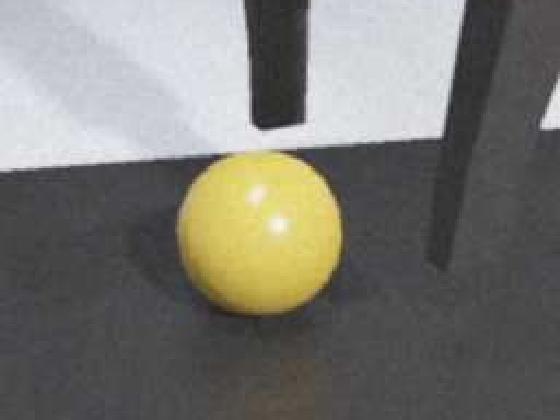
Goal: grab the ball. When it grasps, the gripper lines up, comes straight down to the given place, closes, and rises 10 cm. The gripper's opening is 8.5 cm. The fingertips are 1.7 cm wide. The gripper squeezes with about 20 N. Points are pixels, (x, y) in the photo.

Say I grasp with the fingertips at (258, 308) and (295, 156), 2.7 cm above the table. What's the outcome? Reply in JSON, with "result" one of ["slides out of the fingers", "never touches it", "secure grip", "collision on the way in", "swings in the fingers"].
{"result": "secure grip"}
